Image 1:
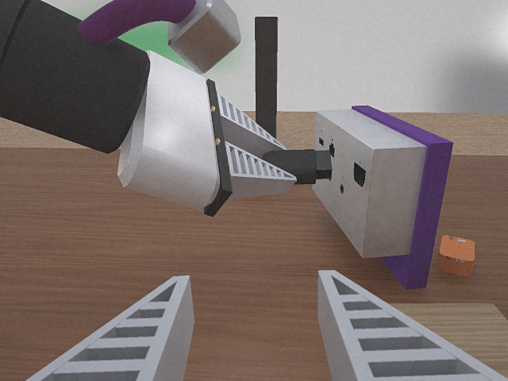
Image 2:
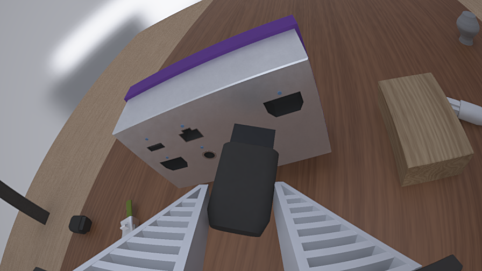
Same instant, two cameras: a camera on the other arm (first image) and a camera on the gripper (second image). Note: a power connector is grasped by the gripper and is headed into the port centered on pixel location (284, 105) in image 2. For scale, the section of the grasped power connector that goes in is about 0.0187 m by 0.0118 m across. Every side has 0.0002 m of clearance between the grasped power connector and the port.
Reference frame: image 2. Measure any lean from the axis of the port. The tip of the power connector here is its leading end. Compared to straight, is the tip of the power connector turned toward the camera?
Yes
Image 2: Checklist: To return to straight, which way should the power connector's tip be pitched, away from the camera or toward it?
The tip should be pitched 6° away from the camera.
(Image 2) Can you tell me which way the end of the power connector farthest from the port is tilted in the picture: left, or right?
Left
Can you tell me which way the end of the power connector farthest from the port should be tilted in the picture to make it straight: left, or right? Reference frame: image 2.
Right
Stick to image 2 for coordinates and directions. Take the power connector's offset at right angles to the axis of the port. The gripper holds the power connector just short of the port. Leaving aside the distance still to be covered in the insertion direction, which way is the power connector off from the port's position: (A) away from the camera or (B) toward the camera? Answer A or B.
A
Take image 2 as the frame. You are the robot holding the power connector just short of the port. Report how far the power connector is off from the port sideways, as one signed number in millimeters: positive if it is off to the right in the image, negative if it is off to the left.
-16 mm
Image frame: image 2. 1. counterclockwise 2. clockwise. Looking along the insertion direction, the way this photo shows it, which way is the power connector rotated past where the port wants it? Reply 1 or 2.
2
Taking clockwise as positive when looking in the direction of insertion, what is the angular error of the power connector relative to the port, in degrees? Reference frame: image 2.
25°
